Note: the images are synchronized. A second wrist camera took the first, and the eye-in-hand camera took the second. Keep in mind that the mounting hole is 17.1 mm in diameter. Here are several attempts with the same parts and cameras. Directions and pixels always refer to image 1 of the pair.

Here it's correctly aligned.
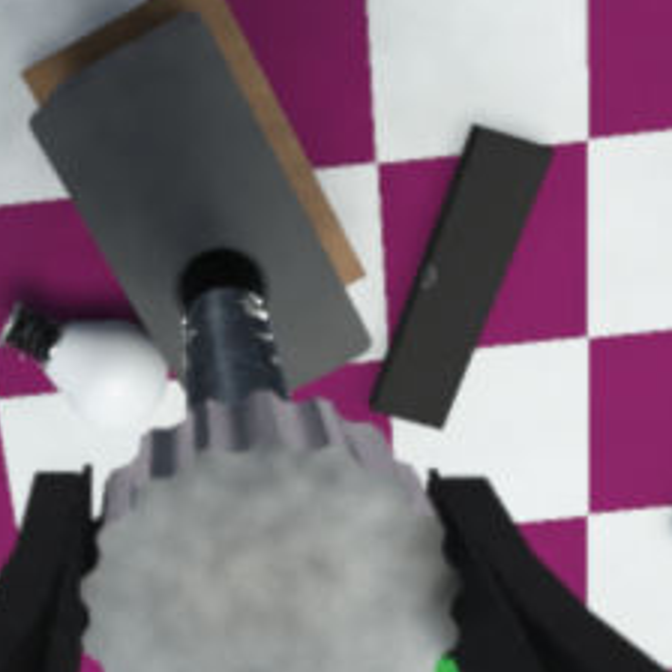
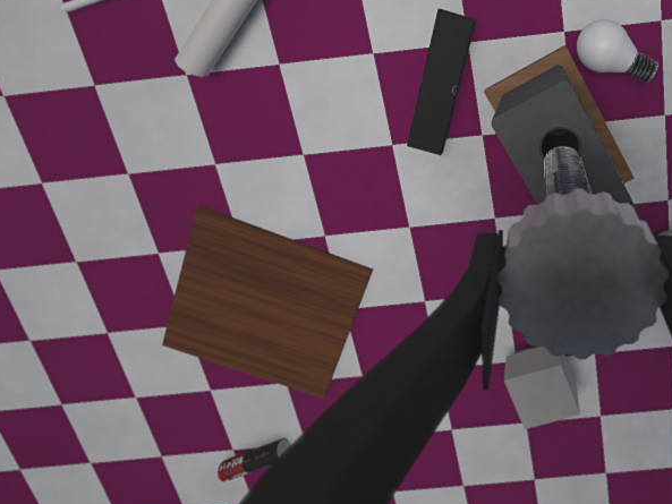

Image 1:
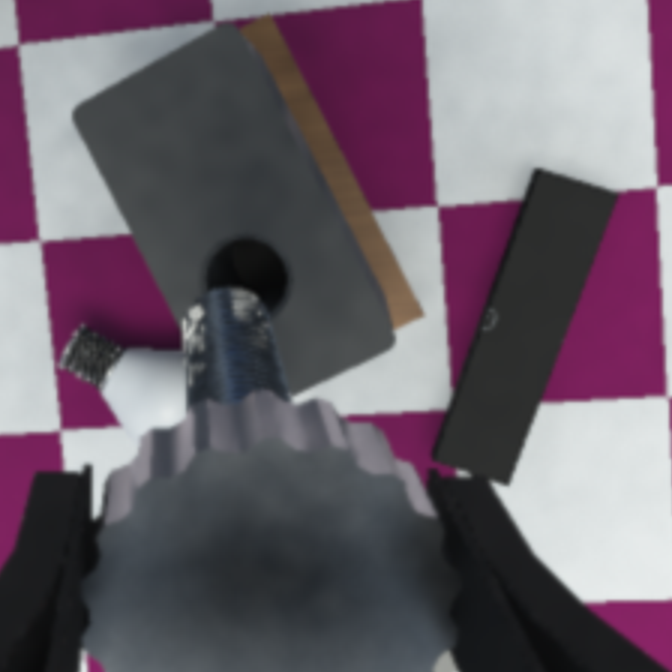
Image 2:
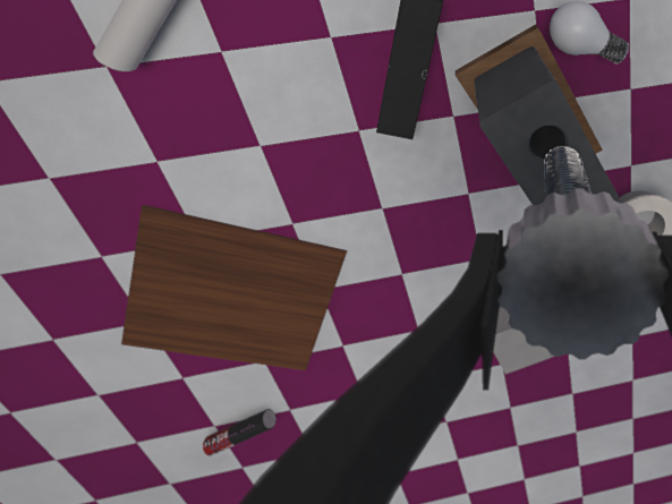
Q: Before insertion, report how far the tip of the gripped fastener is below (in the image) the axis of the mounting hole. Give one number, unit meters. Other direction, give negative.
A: 0.0052
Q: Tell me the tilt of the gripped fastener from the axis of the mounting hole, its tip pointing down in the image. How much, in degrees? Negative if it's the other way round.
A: -9.9
